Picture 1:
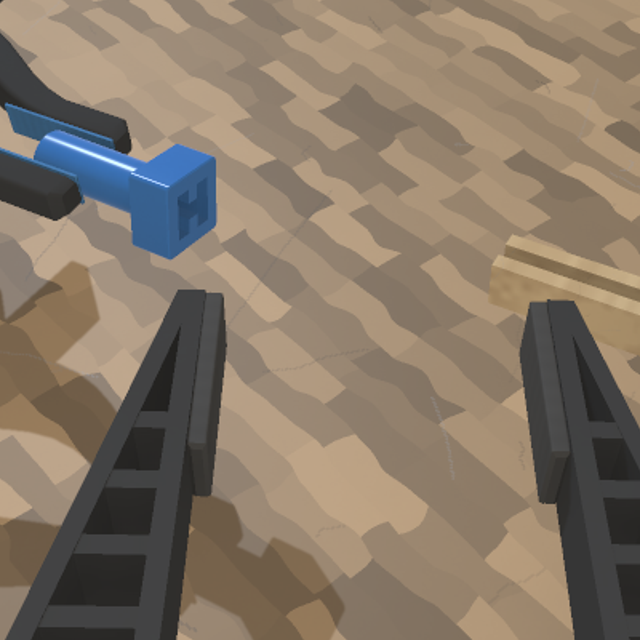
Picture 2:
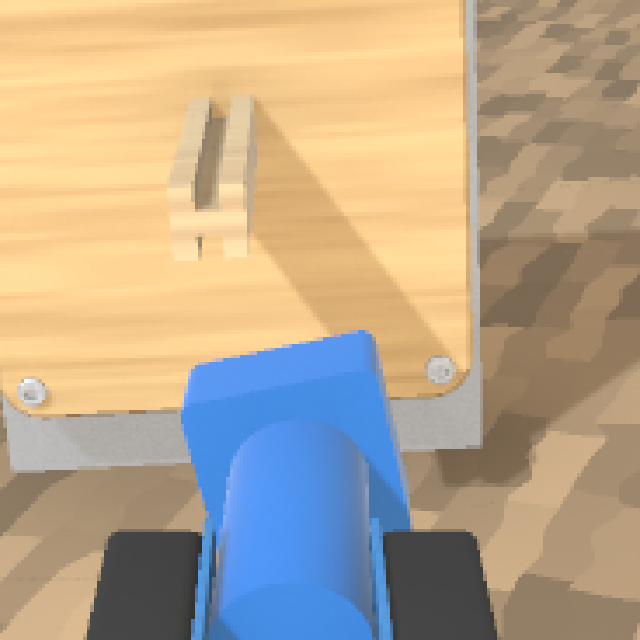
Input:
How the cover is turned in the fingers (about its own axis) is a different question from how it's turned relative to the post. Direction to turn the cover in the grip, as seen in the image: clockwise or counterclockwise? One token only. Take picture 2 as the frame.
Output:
clockwise
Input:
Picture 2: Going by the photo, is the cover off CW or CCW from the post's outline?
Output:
It's off 10° CCW.
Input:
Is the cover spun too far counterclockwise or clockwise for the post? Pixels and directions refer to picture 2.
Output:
Counterclockwise
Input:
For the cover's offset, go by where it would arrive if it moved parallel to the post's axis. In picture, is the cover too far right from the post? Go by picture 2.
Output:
Yes
